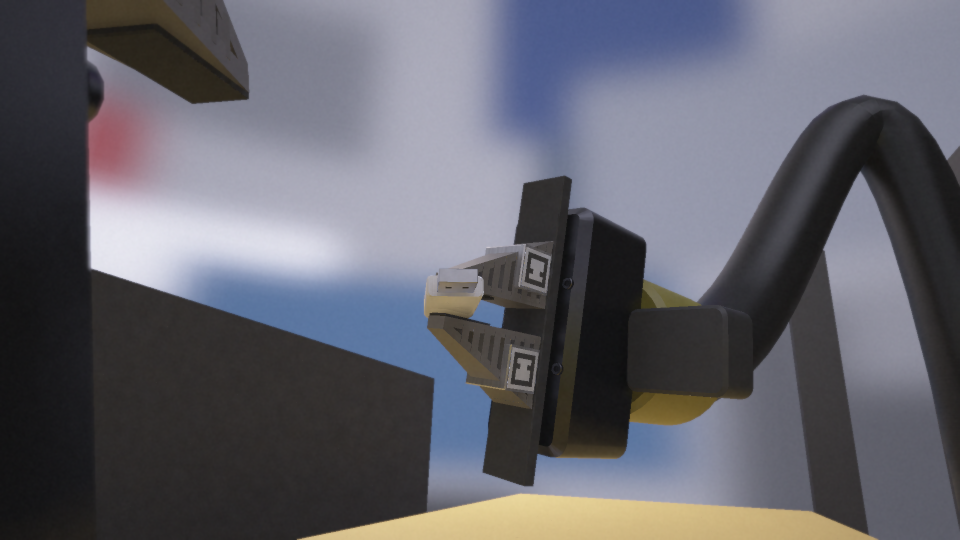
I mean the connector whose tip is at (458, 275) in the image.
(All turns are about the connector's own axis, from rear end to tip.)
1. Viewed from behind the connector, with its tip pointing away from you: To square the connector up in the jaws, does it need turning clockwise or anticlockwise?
Anticlockwise

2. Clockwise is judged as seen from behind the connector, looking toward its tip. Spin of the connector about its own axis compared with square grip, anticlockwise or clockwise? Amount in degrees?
9° clockwise

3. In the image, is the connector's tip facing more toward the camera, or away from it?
Toward

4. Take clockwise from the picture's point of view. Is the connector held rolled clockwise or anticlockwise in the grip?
Anticlockwise
